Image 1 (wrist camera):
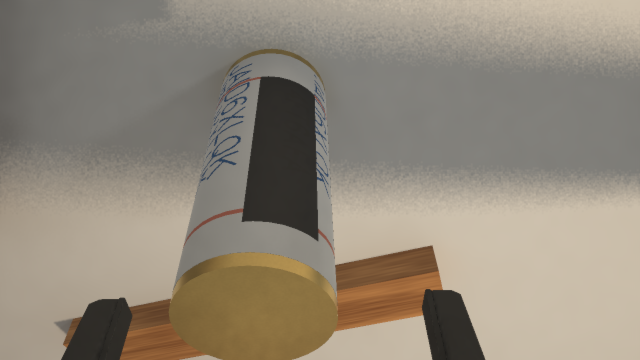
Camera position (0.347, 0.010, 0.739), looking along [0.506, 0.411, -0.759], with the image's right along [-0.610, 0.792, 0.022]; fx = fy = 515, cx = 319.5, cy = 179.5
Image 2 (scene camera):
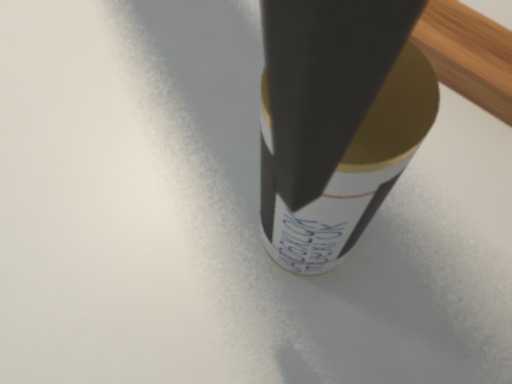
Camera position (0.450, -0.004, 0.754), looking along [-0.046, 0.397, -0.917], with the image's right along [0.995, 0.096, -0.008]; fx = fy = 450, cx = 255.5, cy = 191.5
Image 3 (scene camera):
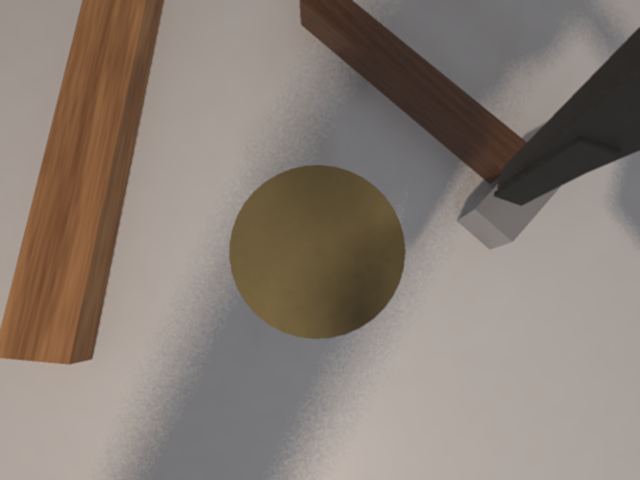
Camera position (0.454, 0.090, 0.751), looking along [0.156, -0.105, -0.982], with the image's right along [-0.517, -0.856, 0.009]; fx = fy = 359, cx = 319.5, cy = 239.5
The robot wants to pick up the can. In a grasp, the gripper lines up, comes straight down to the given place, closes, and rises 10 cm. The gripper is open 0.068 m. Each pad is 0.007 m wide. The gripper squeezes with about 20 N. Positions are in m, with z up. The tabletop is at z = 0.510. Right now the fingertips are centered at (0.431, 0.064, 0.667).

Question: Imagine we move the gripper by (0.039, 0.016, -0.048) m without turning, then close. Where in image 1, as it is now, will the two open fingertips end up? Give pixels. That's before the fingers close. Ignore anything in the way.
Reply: (162, 261) and (355, 256)

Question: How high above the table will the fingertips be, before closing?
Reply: 0.109 m

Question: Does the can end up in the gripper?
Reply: Yes

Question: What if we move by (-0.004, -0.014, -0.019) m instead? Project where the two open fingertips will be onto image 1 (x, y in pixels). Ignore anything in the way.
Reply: (103, 214) and (381, 206)

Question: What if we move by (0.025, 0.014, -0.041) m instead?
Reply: (170, 253) and (377, 247)

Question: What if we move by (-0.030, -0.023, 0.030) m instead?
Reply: (8, 321) and (496, 307)

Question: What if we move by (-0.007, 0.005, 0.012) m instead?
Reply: (153, 347) and (476, 338)
